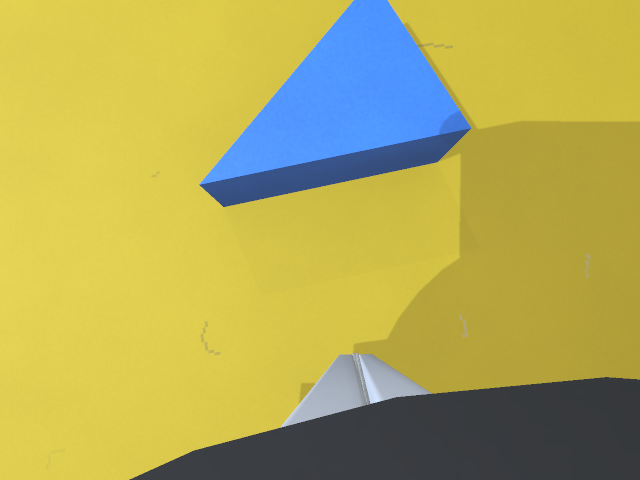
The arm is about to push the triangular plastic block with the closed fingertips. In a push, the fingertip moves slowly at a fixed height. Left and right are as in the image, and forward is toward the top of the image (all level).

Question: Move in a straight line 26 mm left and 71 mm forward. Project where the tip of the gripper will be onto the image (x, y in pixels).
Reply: (247, 72)

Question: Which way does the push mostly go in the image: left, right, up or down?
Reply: up

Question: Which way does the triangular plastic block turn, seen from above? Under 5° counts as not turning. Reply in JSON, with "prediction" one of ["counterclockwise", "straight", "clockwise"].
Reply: {"prediction": "clockwise"}
